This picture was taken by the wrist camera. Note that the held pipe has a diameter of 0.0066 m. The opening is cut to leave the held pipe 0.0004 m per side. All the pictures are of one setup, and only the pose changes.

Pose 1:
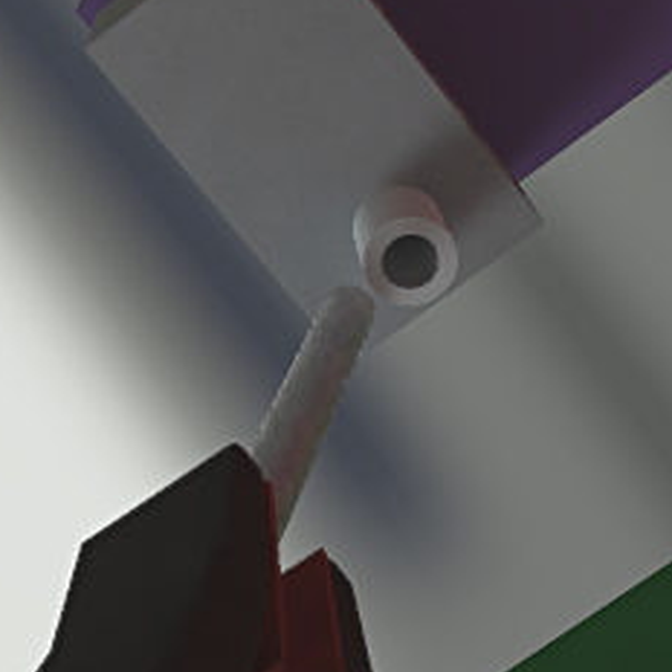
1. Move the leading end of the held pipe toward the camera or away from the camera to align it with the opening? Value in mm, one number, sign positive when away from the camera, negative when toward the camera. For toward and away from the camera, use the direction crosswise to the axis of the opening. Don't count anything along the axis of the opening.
-3

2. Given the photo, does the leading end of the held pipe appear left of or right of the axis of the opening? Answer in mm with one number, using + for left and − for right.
+9

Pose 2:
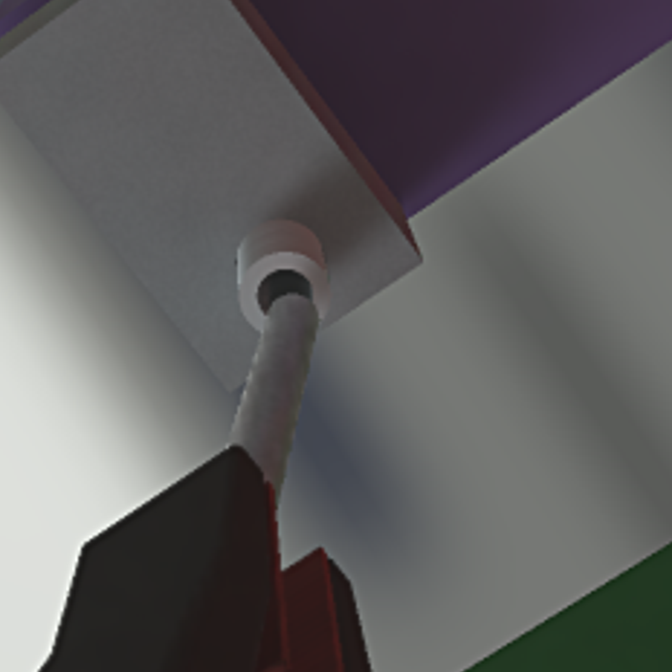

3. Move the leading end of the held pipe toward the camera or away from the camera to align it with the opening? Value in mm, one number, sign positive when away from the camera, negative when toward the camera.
-2

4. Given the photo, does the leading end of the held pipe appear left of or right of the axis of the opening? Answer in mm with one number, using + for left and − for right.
-1

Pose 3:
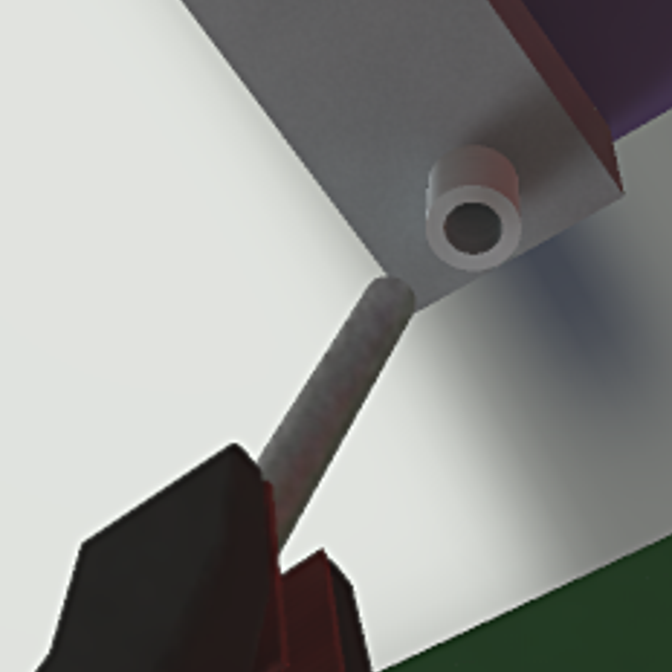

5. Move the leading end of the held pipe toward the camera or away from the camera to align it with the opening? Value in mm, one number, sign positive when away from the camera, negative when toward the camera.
-7

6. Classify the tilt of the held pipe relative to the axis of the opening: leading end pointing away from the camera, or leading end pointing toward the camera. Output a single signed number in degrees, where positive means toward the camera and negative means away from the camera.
-2

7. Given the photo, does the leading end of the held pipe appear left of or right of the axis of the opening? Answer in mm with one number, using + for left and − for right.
+10

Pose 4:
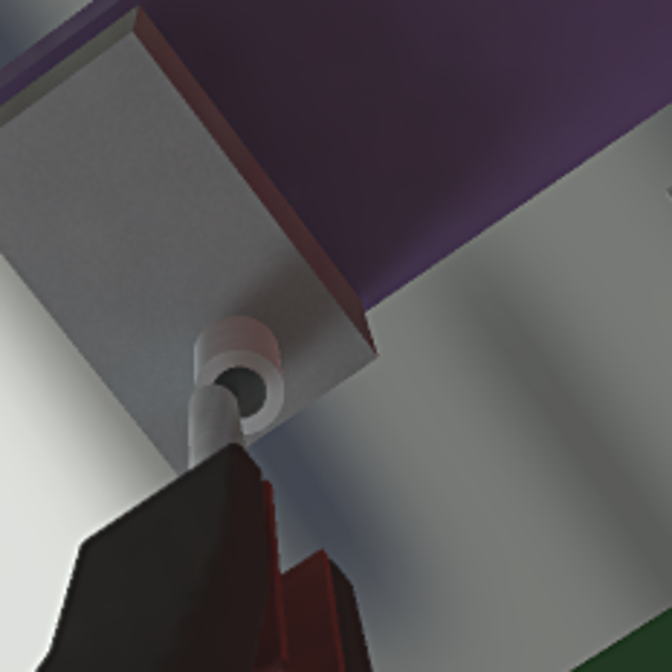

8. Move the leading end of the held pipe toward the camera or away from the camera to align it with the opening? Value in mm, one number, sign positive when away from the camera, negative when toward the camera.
-1

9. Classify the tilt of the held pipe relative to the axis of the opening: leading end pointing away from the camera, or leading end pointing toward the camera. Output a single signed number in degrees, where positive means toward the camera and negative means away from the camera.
-9

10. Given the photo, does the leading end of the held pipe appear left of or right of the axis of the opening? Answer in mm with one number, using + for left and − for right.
+3

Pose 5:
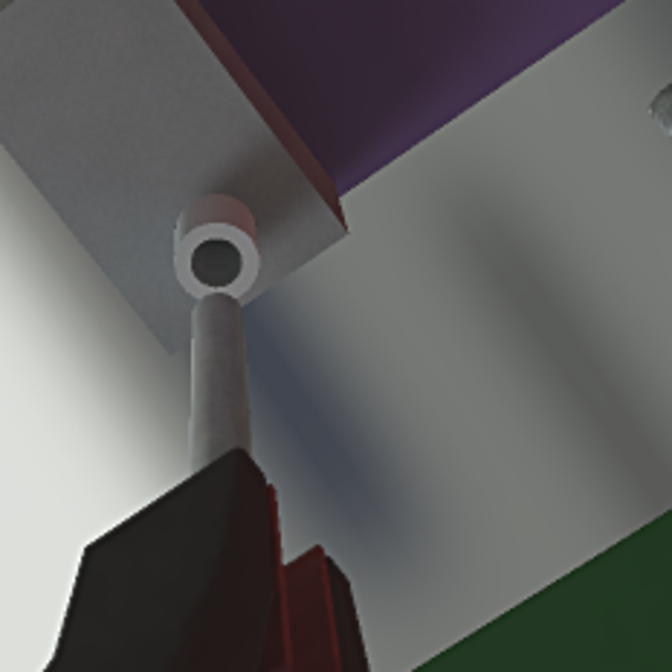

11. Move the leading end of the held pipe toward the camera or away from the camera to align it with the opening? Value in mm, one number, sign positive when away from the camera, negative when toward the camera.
0

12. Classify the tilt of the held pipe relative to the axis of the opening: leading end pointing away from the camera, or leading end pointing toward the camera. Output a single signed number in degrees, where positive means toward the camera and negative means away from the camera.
0

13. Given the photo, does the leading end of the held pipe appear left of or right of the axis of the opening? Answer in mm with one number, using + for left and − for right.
0

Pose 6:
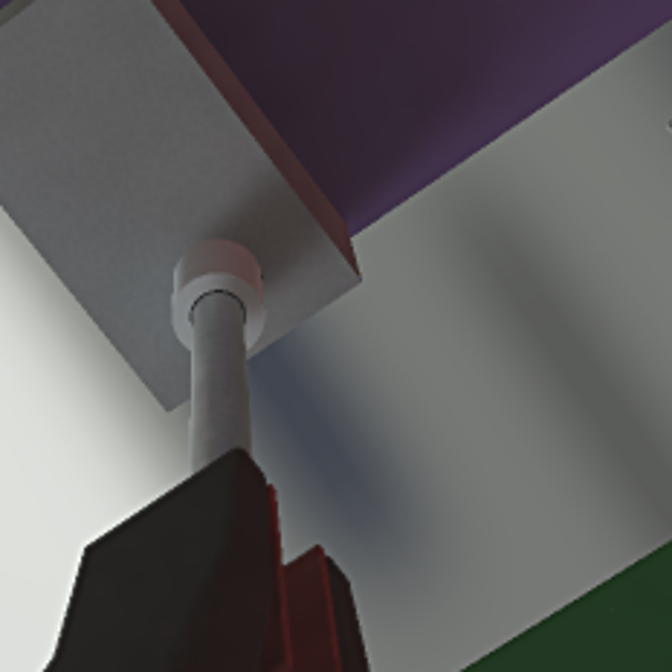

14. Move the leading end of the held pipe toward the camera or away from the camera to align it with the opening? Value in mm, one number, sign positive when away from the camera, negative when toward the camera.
0

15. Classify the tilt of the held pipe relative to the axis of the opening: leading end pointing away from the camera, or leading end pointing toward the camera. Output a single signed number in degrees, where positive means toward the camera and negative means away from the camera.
0

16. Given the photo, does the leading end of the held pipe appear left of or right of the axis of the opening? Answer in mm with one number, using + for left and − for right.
0

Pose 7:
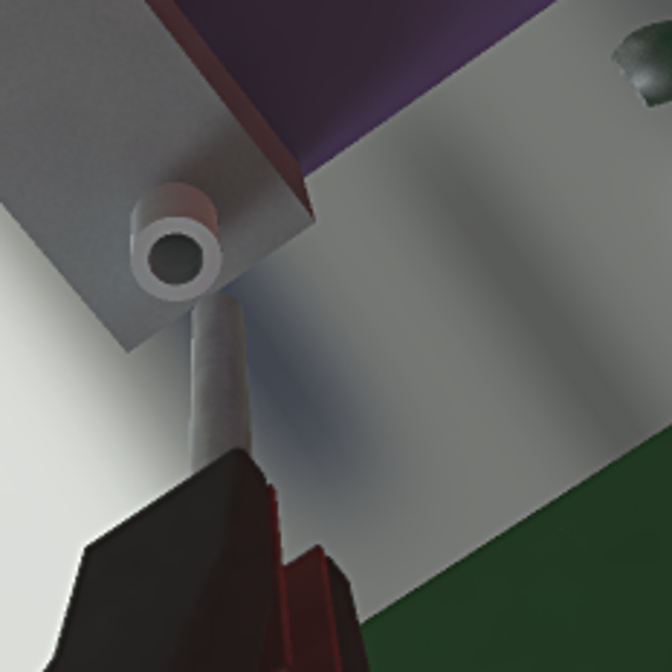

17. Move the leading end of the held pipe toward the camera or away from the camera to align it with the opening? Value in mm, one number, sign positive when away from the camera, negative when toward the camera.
-6

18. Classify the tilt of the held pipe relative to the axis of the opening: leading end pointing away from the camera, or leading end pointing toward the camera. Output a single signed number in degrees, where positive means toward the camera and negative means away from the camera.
-3

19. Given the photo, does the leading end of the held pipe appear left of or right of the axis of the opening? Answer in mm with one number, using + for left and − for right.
-5

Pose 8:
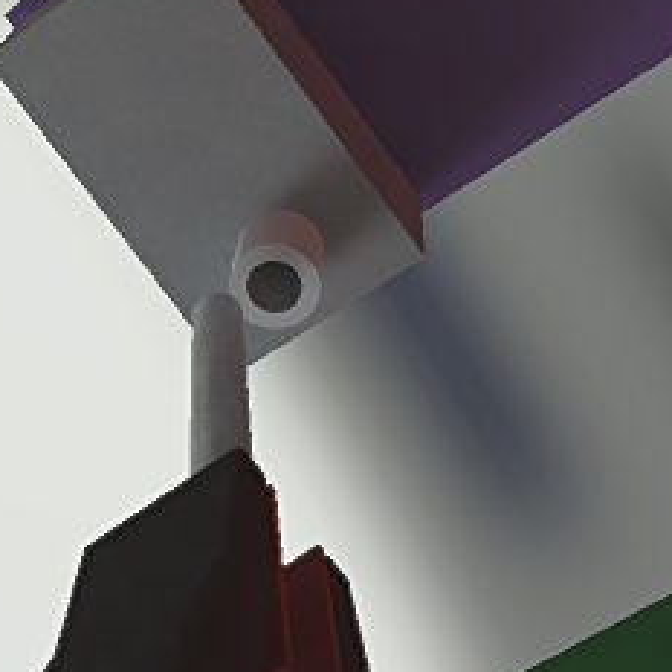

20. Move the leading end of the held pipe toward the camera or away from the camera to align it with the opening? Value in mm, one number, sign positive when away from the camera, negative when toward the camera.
-4

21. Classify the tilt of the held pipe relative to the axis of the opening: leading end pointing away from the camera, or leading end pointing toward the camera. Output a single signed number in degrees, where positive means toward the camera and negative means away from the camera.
-3

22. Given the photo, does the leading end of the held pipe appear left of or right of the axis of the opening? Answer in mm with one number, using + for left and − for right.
+6
